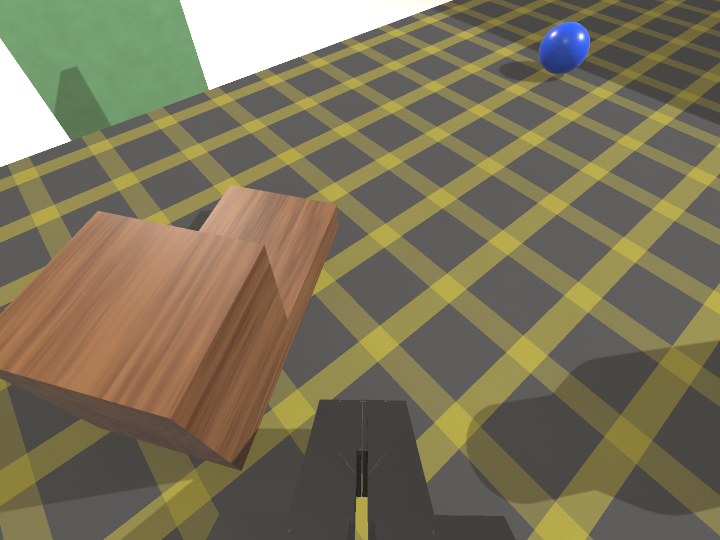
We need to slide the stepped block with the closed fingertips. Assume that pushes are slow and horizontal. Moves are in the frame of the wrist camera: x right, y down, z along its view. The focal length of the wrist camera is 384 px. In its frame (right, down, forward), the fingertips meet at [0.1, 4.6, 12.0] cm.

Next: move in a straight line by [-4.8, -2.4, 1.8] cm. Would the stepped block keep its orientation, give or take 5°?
Yes
